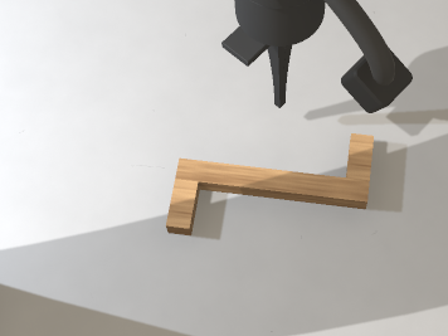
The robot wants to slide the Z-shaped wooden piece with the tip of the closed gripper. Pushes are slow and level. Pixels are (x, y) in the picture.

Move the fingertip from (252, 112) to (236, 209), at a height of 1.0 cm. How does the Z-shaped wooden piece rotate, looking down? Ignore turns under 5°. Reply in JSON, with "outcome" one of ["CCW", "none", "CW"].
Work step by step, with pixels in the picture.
In the picture, it goes mostly down.
The center of mass is at (272, 183).
The push's line passes left of the center of mass.
Pushing down, left of the center of mass, turns it counterclockwise.
Answer: {"outcome": "CCW"}
